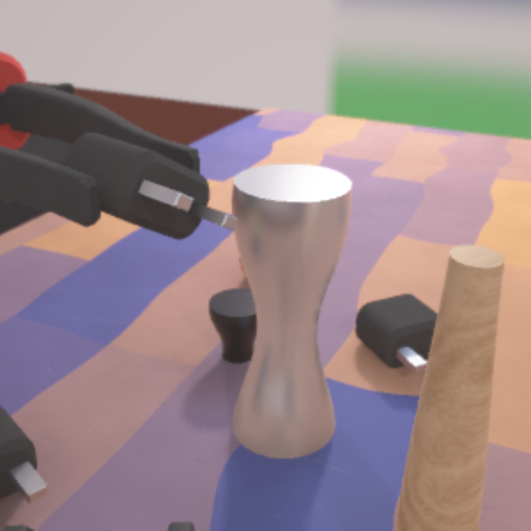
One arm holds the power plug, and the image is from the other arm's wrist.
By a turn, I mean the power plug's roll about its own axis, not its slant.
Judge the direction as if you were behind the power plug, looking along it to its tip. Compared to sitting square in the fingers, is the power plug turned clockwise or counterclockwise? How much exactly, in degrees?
32° counterclockwise
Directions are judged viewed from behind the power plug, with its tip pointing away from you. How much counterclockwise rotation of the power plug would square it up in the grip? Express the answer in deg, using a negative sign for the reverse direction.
-32
